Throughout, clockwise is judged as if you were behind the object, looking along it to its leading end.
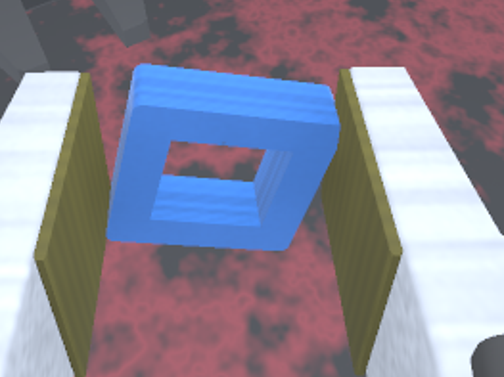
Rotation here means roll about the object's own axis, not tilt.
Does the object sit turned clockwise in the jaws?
yes
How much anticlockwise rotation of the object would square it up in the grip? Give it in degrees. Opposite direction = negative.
14
